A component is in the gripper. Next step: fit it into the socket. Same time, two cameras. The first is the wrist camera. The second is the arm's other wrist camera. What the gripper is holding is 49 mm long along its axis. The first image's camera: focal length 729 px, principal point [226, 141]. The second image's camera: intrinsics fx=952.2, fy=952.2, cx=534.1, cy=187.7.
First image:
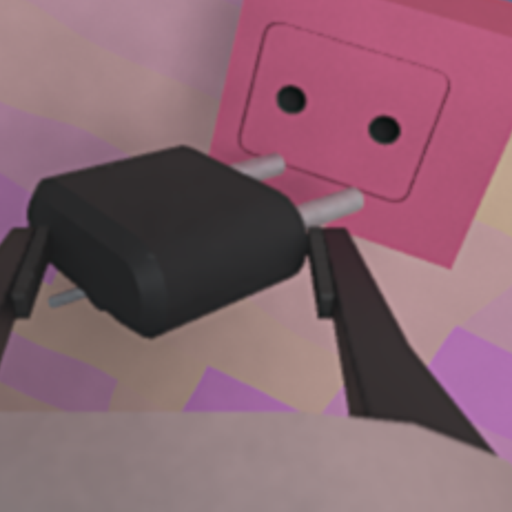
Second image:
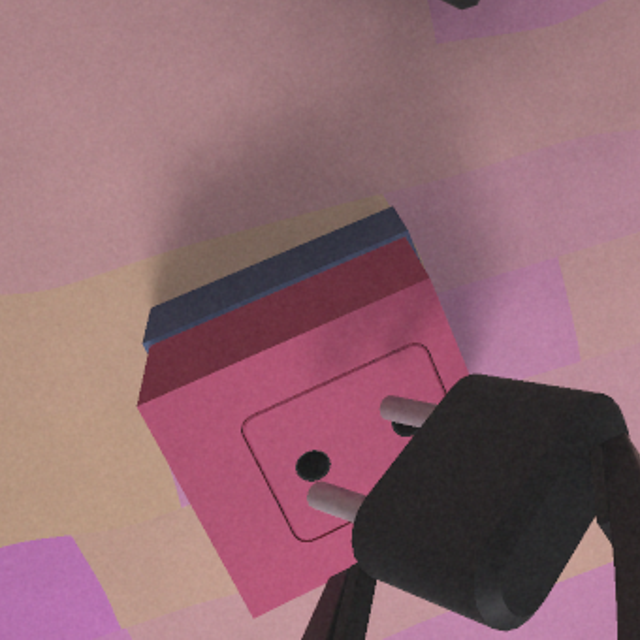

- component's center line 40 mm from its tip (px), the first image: [133, 239]
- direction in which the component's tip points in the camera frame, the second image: [-0.72, 0.03, 0.69]
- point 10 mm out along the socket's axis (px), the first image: [328, 135]
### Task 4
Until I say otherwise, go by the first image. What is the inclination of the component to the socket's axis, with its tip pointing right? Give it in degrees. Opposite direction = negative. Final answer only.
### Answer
32
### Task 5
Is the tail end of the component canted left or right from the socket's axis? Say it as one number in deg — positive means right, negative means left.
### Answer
-32
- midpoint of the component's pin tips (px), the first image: [315, 180]
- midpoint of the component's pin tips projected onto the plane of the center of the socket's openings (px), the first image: [328, 148]
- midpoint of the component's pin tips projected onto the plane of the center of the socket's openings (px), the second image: [344, 411]
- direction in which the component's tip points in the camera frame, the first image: [0.75, -0.19, 0.63]
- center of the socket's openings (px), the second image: [361, 443]
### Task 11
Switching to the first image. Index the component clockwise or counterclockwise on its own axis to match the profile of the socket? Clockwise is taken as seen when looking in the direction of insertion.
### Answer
clockwise
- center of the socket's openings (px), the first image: [337, 114]
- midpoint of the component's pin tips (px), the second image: [353, 449]
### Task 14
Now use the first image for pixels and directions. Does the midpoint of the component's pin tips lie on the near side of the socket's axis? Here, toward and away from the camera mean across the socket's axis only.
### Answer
no
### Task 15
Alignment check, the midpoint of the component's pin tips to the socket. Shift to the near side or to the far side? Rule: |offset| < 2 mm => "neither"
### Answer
near side
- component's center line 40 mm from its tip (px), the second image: [520, 495]
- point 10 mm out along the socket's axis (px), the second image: [368, 470]
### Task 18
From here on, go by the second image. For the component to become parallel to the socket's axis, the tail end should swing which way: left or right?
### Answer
left
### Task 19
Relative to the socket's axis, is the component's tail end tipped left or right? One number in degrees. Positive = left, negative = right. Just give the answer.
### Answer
-32
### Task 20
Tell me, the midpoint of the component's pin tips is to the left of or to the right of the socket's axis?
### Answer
left
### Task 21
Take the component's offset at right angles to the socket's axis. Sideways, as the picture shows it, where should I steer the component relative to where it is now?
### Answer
Further right
